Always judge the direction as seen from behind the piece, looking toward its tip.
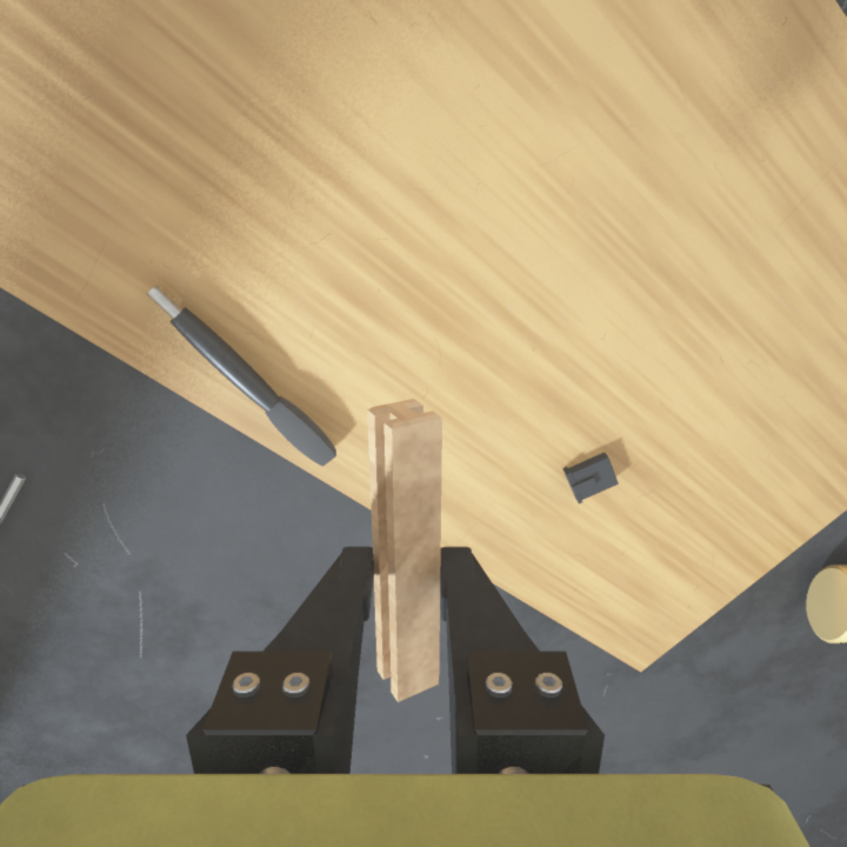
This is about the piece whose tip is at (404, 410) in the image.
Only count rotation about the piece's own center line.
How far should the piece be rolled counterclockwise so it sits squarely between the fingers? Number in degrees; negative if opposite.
+29
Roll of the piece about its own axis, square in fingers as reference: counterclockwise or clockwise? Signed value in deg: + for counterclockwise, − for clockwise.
-29
